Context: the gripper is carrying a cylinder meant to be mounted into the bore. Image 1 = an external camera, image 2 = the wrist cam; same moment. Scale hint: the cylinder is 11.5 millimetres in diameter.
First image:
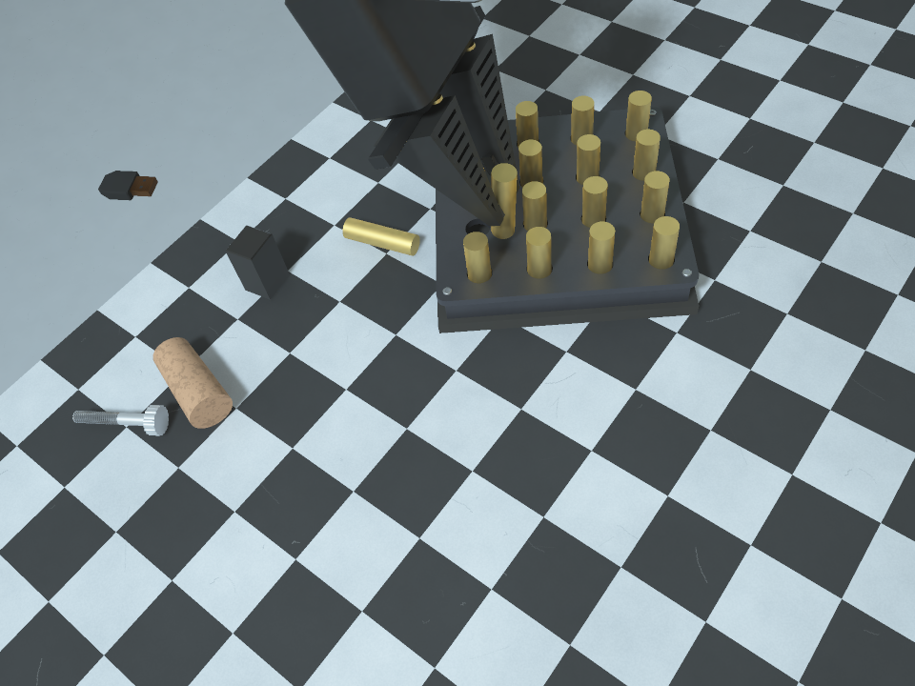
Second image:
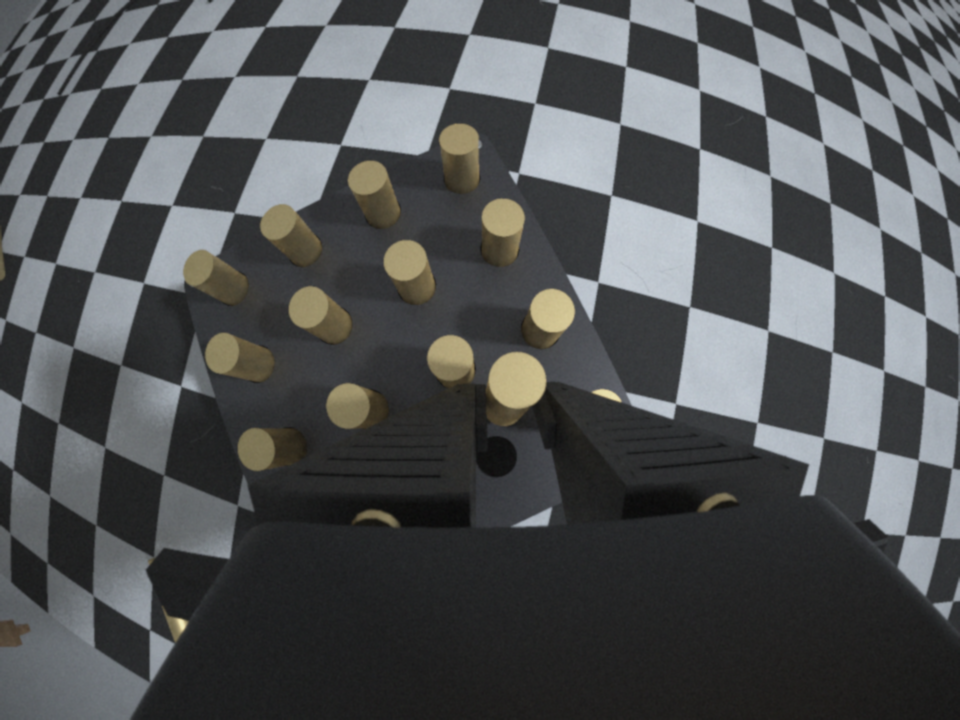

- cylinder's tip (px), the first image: [503, 229]
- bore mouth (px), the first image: [477, 228]
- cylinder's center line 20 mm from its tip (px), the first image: [503, 202]
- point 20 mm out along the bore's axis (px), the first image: [474, 200]
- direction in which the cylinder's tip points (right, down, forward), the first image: [0.03, 0.51, 0.86]
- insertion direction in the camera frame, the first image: [0.10, 0.55, 0.83]
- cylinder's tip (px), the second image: [503, 405]
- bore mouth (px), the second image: [496, 456]
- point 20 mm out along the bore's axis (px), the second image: [499, 461]
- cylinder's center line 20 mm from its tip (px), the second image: [509, 395]
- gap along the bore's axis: 6.2 mm
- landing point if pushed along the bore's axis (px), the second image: [502, 406]
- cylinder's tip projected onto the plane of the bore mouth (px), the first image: [503, 238]
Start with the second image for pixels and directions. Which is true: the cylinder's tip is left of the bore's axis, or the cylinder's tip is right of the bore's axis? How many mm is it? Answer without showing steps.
1.8 mm right
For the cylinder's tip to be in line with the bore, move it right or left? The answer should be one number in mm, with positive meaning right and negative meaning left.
-1.8
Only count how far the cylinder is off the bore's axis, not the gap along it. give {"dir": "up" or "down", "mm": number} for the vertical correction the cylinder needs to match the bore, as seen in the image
{"dir": "down", "mm": 14.8}
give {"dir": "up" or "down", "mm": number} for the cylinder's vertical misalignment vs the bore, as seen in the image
{"dir": "up", "mm": 14.8}
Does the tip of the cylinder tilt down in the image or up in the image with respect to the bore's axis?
down
